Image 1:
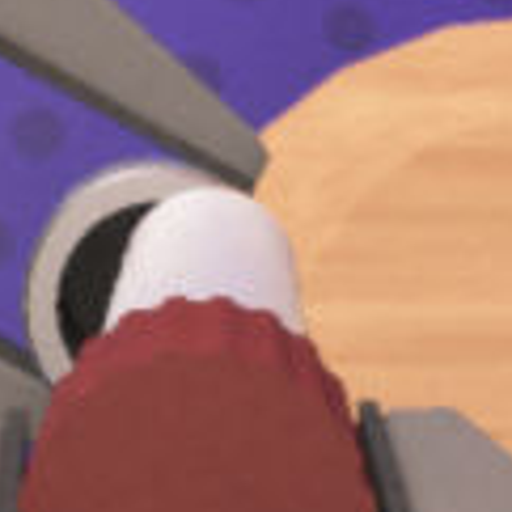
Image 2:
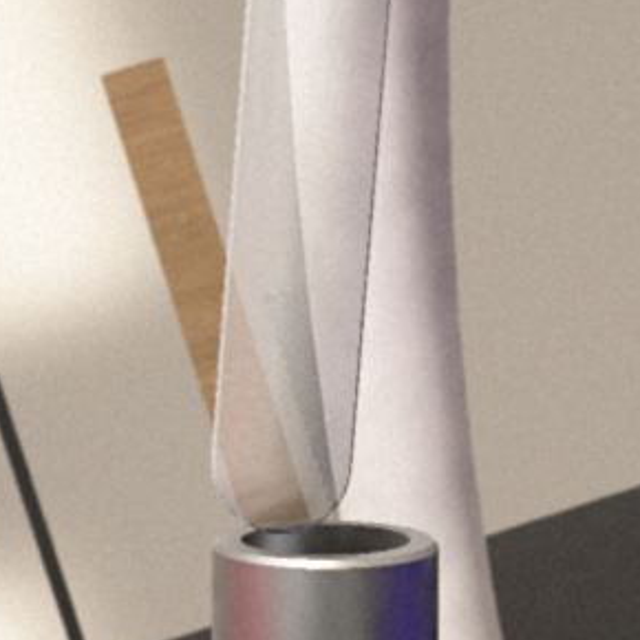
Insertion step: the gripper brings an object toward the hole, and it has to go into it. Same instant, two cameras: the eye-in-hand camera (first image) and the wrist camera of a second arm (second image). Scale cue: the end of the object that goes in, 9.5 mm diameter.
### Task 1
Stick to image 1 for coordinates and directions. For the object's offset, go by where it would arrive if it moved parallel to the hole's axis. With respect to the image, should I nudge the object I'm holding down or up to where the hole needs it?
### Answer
down
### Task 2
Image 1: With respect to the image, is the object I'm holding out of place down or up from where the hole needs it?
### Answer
up
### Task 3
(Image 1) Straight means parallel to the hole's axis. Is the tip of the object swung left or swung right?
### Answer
It's swung right.
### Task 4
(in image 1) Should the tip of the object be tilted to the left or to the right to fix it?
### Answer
The tip should be tilted to the left.
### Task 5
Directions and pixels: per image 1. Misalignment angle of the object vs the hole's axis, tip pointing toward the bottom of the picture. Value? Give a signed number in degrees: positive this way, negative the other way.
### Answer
-4
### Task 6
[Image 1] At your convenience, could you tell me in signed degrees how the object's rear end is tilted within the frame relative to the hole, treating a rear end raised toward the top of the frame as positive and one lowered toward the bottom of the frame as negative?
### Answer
-4°
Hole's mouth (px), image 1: (157, 304)
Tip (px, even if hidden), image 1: (210, 266)
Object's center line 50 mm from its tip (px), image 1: (202, 420)
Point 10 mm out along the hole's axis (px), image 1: (159, 316)
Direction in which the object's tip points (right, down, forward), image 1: [0.03, 0.12, 0.99]
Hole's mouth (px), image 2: (325, 538)
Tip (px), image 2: (276, 531)
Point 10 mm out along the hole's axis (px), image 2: (325, 389)
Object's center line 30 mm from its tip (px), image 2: (312, 86)
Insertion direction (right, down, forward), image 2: [0.00, 1.00, 0.05]
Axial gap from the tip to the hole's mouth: 0.2 mm
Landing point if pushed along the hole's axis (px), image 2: (276, 534)
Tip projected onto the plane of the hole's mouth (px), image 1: (210, 266)
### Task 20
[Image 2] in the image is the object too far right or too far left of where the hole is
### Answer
too far left
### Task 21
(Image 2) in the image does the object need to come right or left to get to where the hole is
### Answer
right
